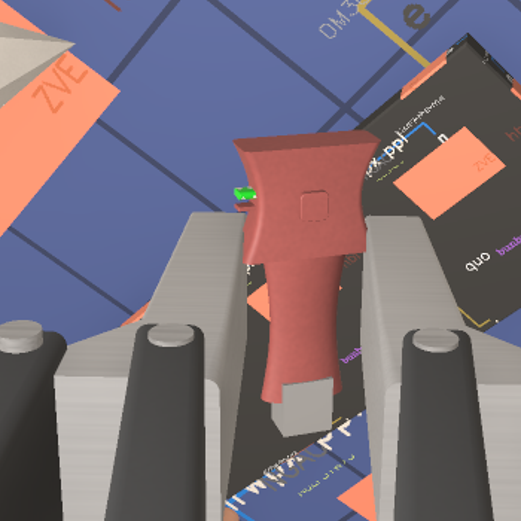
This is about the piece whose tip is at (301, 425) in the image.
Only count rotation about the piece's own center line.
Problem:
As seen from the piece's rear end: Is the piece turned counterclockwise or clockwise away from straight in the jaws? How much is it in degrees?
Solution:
Counterclockwise, 20 deg
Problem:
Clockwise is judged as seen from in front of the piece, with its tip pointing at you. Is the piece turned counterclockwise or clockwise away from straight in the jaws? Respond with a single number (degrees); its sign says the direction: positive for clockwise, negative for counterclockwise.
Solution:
20
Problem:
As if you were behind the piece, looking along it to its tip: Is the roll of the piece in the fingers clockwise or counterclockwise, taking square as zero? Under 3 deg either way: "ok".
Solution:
Counterclockwise
